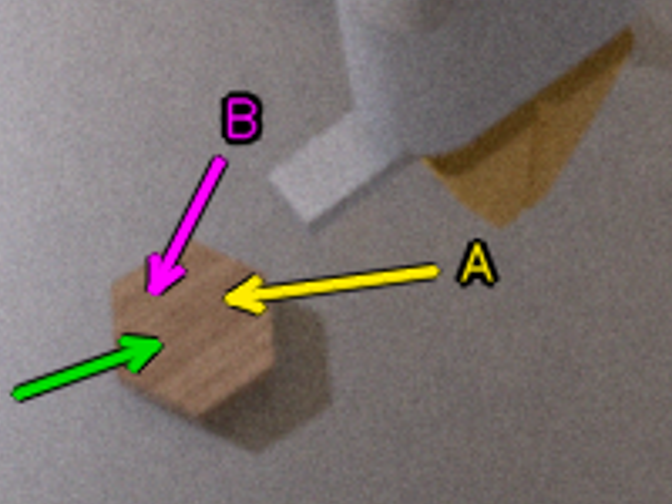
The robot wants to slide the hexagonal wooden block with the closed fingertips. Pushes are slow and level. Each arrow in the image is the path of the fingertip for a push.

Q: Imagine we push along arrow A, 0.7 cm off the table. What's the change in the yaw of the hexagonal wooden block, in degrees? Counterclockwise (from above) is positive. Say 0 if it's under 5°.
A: 28

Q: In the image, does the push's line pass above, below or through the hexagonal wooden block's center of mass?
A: Above it

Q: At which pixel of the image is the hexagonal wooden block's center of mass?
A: (193, 330)
